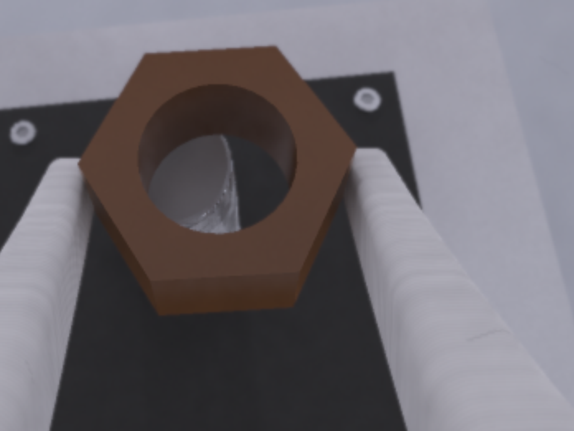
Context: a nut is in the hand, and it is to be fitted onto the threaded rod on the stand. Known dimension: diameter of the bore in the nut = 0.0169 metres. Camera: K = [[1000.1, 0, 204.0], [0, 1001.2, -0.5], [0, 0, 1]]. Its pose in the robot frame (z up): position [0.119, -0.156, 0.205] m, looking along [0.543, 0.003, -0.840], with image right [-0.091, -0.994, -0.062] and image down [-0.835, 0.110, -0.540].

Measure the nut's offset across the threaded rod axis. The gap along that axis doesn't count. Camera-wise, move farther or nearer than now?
Farther

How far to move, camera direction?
6.2 mm away from the camera.

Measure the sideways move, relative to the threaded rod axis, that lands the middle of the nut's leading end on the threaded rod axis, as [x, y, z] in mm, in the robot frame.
[5.8, 5.7, 0.0]

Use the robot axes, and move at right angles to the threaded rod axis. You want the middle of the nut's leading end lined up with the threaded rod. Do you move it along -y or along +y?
+y

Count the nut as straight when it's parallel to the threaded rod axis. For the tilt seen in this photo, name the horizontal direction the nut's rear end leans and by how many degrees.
Right, 2°

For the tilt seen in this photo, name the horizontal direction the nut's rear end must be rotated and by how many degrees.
Left, 2°

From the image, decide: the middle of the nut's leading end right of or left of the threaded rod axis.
Right

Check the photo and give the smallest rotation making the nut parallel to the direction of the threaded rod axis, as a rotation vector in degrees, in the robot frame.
[-2, 1, 0]

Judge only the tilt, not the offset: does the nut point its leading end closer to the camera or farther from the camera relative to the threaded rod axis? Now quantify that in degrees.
1° farther
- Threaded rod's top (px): [168, 164]
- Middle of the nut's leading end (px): [218, 201]
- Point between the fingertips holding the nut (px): [218, 178]
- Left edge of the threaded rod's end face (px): [109, 175]
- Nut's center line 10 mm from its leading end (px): [217, 168]
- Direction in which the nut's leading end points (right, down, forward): [0.02, 0.52, 0.85]
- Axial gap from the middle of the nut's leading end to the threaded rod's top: 1.0 mm
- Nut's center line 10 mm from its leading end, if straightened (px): [214, 166]
